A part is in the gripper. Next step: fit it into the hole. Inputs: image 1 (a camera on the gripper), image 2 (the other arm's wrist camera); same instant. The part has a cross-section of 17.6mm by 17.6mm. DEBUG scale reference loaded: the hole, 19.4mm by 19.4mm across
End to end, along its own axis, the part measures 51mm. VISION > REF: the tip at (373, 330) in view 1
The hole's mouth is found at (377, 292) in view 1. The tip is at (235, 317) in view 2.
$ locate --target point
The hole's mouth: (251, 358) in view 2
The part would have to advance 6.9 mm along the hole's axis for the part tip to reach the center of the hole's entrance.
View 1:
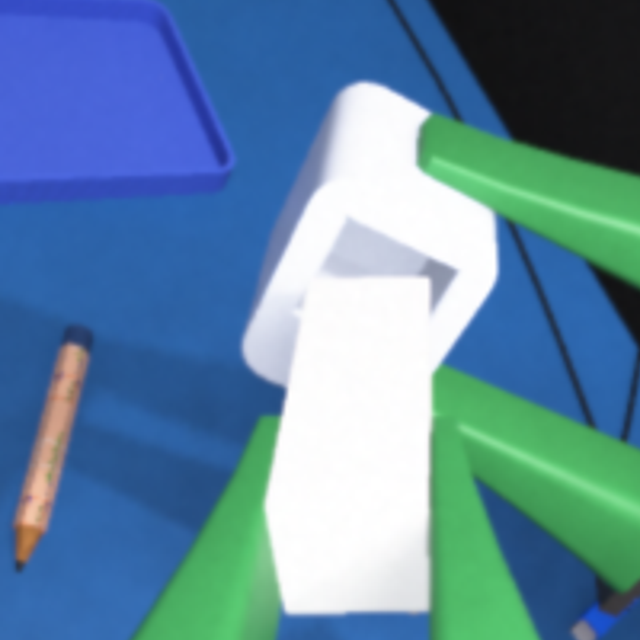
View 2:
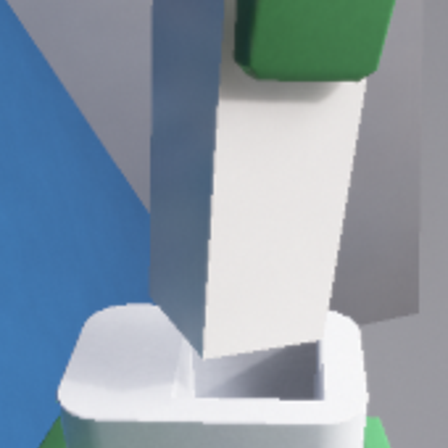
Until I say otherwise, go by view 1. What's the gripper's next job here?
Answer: Tilt the part's back end 6° farther from the camera, pivoting on its tip. Twist it 30° clockwise, as seen from its back end. Shift the part 2 mm closer to the camera. Then slide it straight in.
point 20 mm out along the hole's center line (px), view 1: (367, 372)
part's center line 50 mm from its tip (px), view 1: (353, 552)
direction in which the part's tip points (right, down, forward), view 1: [-0.01, -0.67, 0.74]
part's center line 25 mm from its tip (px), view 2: (251, 121)
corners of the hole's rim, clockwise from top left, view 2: (189, 323), (317, 326), (321, 398), (175, 395)
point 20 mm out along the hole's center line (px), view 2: (249, 220)
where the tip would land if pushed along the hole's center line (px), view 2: (236, 361)
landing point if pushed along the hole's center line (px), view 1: (376, 304)
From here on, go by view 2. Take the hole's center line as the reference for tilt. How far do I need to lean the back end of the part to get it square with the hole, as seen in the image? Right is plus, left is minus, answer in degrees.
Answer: -6°
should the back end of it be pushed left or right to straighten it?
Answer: left
